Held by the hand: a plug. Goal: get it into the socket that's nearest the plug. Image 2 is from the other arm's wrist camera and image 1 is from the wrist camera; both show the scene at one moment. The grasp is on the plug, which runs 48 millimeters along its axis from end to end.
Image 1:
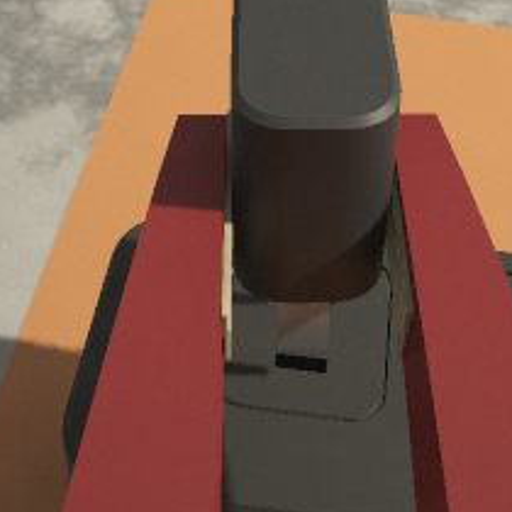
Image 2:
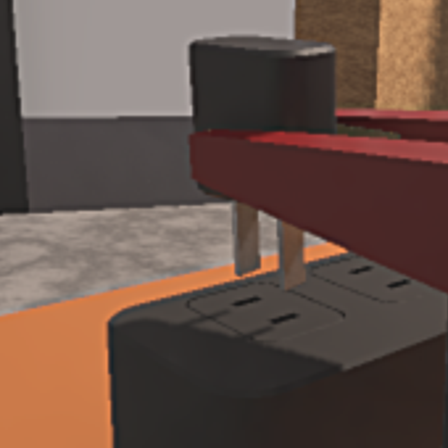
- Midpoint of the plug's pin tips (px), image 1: (301, 309)
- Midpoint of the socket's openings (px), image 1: (305, 328)
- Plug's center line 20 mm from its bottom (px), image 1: (306, 212)
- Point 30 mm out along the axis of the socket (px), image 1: (327, 187)
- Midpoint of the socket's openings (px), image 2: (265, 309)
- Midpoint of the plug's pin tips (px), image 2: (269, 279)
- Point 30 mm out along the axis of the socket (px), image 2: (266, 172)
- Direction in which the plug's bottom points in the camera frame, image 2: [0.00, 0.93, 0.36]
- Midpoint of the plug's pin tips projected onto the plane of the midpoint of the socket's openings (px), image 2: (269, 314)
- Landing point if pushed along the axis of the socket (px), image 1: (296, 341)
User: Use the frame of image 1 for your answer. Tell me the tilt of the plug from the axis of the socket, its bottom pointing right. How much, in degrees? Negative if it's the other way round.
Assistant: 3
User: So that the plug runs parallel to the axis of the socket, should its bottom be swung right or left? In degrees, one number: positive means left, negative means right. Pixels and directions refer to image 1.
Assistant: 3
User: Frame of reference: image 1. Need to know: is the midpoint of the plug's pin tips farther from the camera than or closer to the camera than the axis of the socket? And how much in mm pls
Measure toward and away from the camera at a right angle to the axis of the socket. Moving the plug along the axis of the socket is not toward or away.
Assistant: 3 mm closer
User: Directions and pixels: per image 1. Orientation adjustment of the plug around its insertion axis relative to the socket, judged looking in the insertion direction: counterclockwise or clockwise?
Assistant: clockwise
